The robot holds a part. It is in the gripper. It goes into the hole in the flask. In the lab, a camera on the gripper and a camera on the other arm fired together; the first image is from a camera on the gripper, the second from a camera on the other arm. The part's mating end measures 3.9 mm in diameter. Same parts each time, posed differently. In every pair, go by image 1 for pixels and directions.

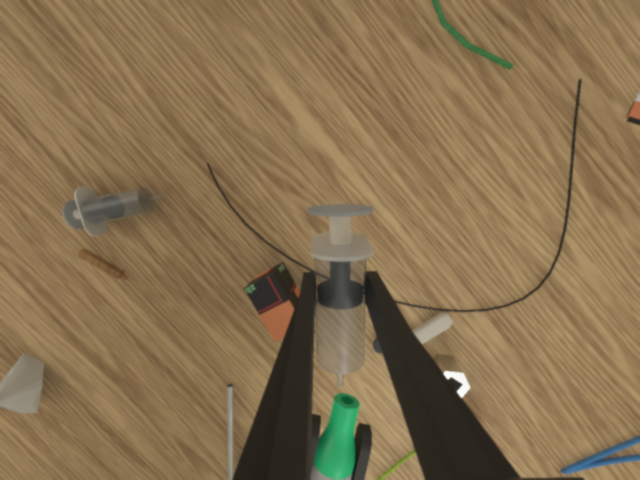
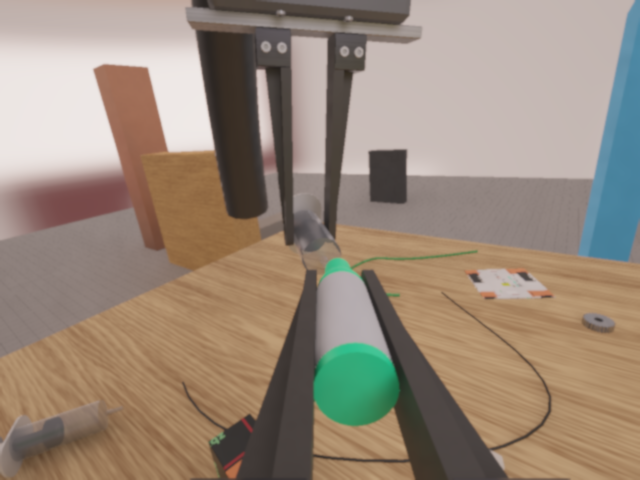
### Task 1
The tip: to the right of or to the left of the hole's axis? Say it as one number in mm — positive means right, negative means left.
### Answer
-4.9
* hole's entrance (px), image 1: (347, 400)
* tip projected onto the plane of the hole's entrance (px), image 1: (337, 397)

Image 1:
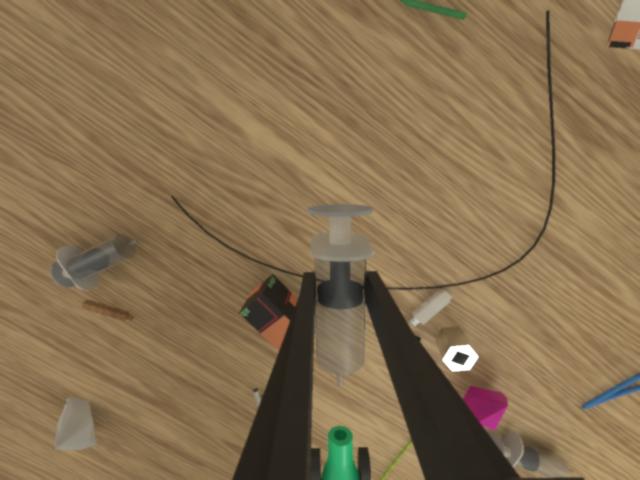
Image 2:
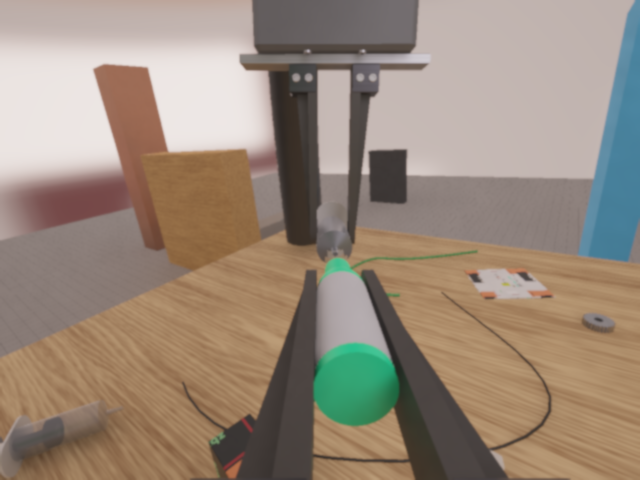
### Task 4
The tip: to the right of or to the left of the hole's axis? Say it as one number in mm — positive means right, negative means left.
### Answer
0.0
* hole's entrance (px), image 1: (340, 434)
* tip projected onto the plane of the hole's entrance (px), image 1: (340, 434)

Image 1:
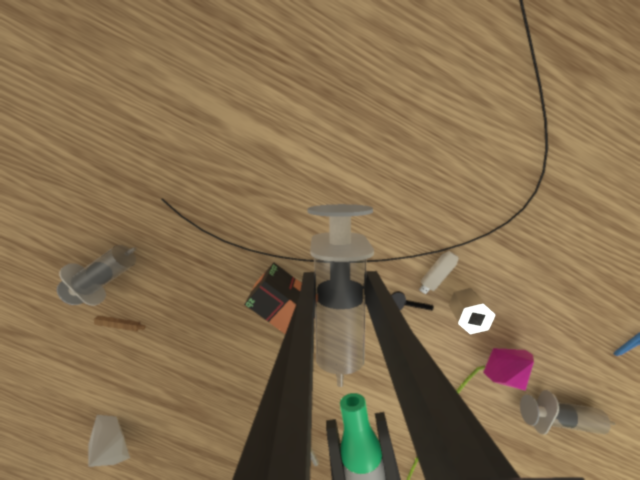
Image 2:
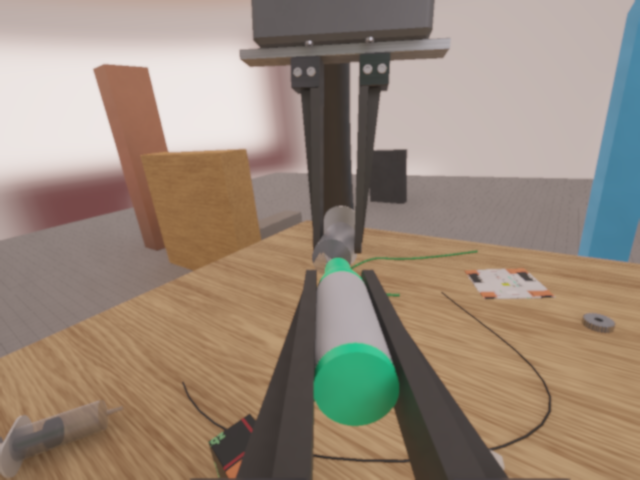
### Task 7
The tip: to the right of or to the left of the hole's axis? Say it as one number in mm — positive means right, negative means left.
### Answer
-4.5
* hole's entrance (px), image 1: (352, 401)
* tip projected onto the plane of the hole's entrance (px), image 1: (343, 401)
